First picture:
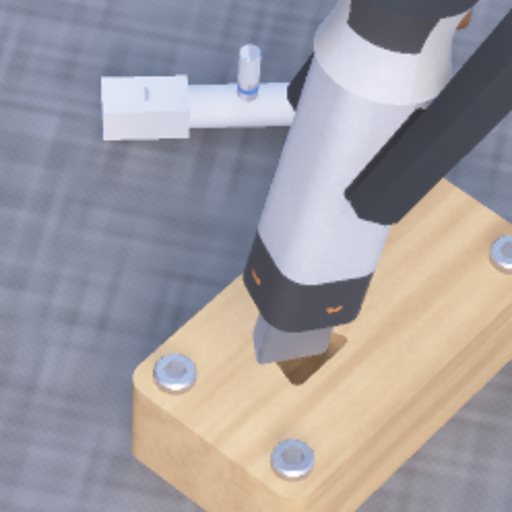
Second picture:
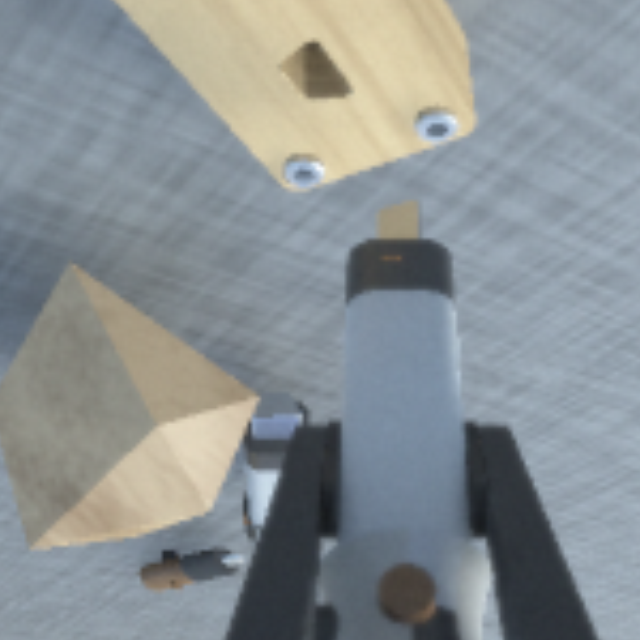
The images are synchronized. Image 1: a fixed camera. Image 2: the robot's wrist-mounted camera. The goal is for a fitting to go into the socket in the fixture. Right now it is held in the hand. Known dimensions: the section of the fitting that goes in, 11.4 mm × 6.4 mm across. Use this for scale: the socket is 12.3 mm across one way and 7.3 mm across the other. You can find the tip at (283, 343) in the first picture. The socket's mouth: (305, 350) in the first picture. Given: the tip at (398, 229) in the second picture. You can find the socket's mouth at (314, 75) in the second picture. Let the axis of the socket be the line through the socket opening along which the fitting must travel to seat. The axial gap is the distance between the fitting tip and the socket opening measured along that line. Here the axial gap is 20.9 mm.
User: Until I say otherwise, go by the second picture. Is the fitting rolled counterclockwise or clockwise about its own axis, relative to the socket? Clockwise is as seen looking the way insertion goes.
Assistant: clockwise
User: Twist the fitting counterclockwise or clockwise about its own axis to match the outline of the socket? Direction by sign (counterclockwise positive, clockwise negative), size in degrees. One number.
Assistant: 26
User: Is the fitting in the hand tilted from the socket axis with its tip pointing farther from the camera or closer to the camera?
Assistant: farther
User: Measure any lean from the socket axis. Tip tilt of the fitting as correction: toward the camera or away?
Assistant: As correction, the tip should be tilted 13° toward the camera.
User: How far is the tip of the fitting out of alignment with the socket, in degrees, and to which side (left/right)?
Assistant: 2 degrees, right
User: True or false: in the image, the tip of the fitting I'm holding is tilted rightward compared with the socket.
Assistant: True
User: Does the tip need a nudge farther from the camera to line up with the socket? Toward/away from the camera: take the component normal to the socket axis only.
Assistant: no
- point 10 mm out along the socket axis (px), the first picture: (309, 310)
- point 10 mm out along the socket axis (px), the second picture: (314, 127)
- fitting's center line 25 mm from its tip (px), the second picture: (400, 357)
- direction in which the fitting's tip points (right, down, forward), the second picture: [0.00, -0.70, 0.71]
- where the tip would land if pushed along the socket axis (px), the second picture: (391, 119)
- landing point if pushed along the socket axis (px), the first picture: (276, 427)
